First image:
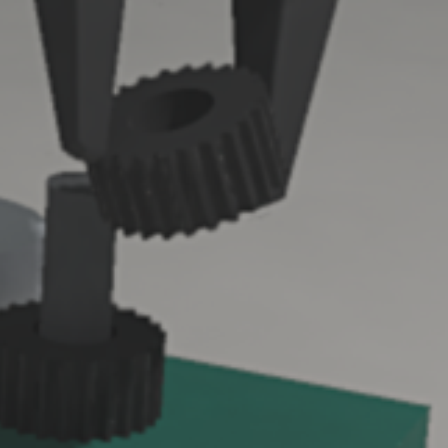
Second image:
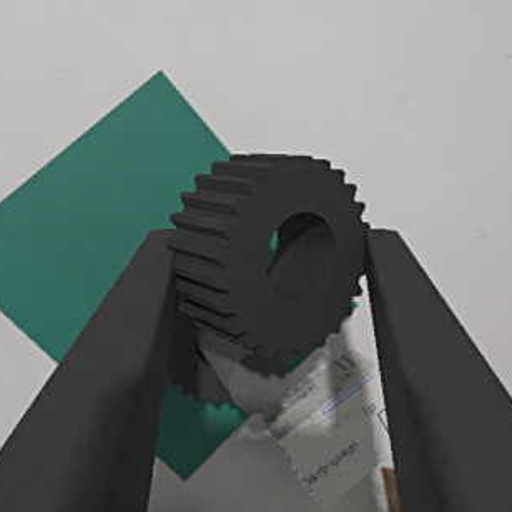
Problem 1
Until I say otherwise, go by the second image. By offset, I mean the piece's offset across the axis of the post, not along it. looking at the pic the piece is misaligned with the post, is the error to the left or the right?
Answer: to the left
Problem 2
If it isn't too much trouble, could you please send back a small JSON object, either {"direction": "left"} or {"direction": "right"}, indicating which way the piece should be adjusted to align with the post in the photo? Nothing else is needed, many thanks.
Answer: {"direction": "right"}
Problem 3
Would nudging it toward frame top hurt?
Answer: Yes
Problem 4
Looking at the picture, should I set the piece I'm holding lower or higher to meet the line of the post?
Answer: lower
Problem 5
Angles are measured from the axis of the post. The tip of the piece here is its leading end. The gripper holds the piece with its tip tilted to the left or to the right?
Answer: The tip is tilted to the left.
